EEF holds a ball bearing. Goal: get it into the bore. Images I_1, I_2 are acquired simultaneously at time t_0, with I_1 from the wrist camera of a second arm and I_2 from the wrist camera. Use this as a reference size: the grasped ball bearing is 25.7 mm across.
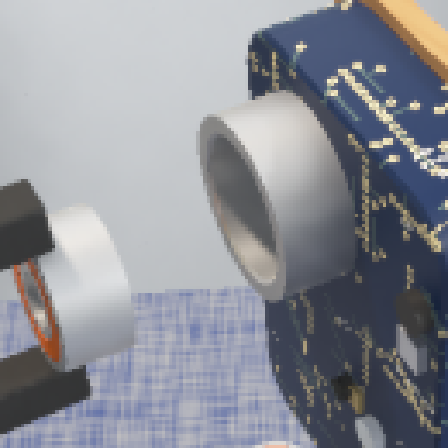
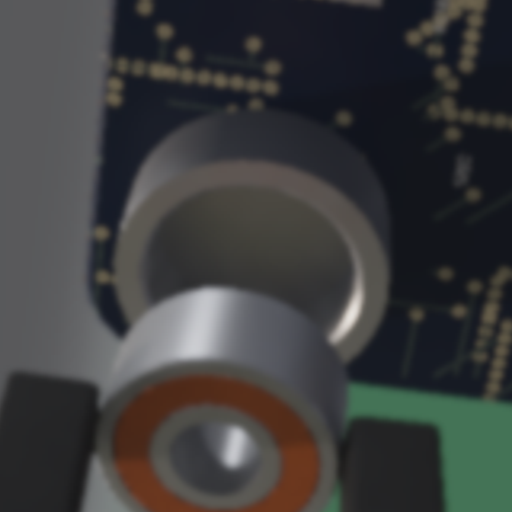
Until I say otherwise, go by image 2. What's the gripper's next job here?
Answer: Swing the ball bearing's back end 2.7 degrees to the right, pivoting on its leading end. Move the ball bearing 3.8 mm further from the camera. Then slide it straight in.
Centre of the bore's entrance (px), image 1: (240, 209)
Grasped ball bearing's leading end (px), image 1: (105, 276)
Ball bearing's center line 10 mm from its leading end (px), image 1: (50, 295)
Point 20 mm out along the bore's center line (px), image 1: (136, 248)
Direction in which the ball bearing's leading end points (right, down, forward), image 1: [0.89, -0.34, 0.30]
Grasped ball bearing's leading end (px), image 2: (232, 387)
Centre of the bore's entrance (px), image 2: (250, 280)
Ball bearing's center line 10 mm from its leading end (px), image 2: (219, 443)
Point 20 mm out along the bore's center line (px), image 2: (235, 375)
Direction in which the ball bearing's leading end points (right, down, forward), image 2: [0.06, -0.40, 0.91]
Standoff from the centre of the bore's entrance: 27.3 mm
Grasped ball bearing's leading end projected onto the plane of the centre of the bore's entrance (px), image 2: (252, 255)
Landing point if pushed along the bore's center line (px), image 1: (250, 221)
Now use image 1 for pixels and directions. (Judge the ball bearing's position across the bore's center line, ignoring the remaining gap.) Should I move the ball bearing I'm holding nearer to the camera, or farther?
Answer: I should move it farther.
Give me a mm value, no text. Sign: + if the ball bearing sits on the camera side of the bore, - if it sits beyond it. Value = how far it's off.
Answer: 2.8
